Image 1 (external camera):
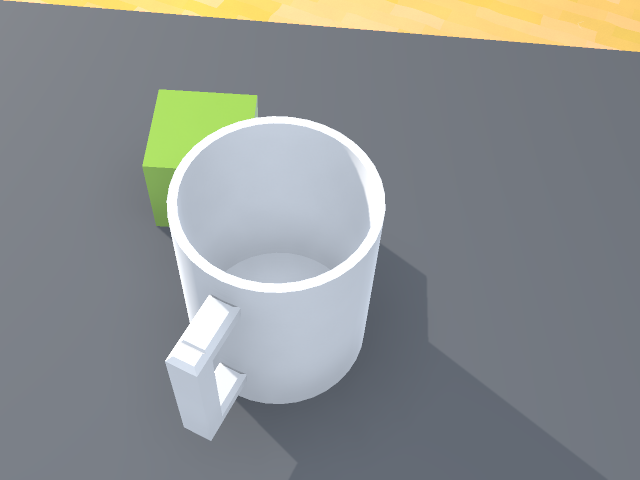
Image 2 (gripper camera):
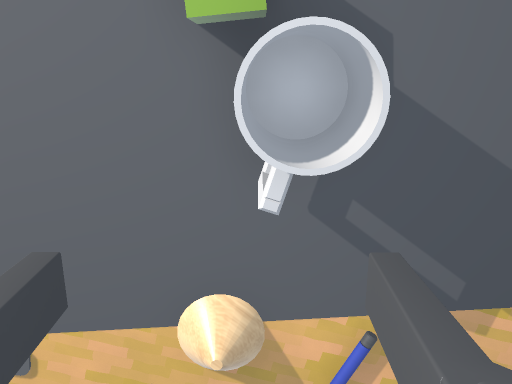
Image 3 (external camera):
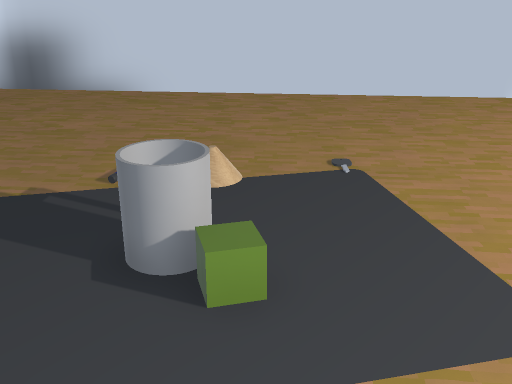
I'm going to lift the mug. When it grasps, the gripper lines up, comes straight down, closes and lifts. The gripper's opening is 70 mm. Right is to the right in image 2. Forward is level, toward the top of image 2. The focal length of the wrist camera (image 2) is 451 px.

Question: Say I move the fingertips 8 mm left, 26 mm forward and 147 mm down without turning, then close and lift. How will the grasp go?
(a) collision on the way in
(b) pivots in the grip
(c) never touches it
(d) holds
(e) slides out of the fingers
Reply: d
